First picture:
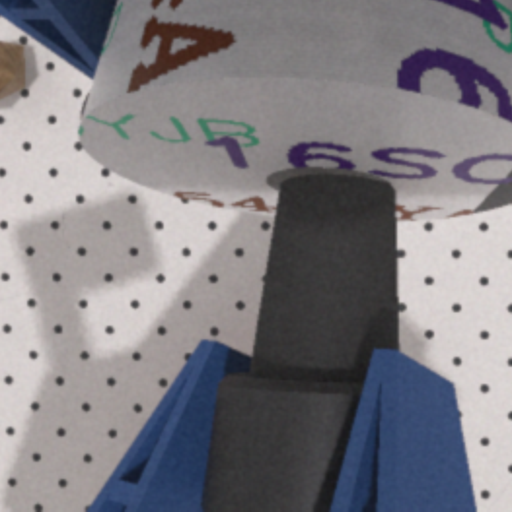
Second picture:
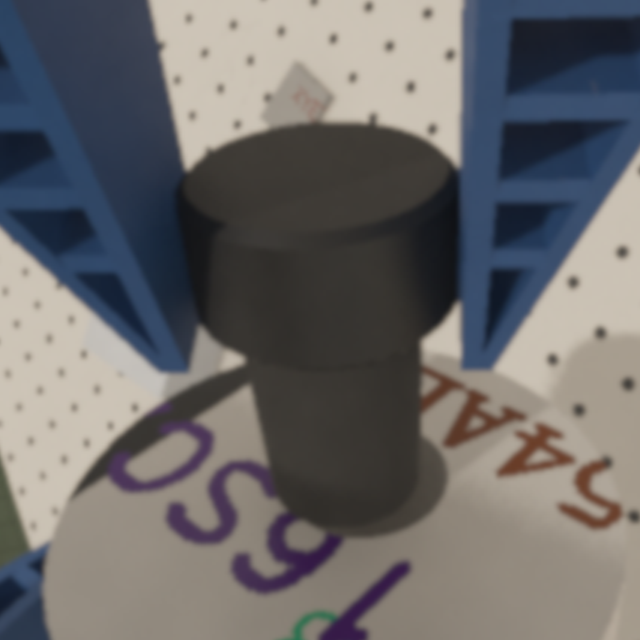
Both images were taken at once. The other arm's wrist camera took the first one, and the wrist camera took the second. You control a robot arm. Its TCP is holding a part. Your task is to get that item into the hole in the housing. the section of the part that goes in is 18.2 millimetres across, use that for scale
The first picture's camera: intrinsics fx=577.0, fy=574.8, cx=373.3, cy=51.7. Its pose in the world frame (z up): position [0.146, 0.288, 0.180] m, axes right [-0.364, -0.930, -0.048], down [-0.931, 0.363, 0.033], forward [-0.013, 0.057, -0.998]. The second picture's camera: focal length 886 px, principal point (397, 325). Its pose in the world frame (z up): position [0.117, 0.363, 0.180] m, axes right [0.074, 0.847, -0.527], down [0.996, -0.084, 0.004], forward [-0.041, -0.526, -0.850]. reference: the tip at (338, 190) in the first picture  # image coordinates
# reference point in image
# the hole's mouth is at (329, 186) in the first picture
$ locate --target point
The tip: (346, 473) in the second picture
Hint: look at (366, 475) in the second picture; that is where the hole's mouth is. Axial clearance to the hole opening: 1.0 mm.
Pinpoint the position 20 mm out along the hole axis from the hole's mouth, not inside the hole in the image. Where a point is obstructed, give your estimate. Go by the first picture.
(317, 338)

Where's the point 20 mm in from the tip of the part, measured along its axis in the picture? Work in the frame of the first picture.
(327, 347)

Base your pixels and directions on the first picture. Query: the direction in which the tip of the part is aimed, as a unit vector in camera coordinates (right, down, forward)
[0.04, -0.89, 0.46]

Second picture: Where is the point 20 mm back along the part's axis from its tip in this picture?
(332, 326)

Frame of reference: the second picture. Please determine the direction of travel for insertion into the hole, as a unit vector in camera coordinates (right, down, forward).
[0.04, 0.82, 0.57]

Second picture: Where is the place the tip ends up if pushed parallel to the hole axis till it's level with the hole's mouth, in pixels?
(346, 479)

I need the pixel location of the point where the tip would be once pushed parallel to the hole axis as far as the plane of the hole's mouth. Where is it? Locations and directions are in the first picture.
(338, 183)

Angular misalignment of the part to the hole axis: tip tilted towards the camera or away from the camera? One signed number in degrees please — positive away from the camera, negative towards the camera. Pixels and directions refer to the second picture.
-0.6

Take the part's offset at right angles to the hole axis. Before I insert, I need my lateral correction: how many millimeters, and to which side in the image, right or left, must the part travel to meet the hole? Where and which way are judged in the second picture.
2 mm, right

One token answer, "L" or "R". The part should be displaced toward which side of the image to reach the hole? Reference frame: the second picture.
R

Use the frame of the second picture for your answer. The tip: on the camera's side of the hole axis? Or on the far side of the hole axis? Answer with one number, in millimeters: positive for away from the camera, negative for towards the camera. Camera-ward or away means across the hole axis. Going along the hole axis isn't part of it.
0

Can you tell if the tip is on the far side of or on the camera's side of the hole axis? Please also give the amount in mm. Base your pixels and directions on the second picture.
0 mm
